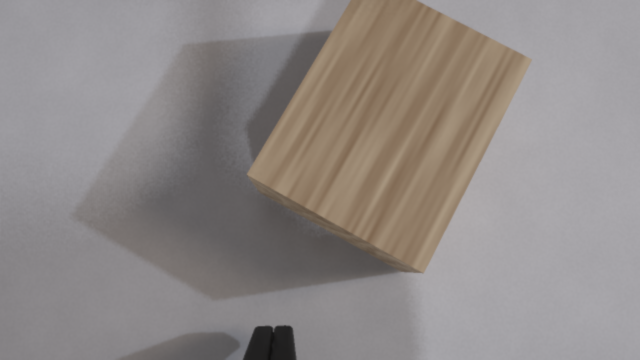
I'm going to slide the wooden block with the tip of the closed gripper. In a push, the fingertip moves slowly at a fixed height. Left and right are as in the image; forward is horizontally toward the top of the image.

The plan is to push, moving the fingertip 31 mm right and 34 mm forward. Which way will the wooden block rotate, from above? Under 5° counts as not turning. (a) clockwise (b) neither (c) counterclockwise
c
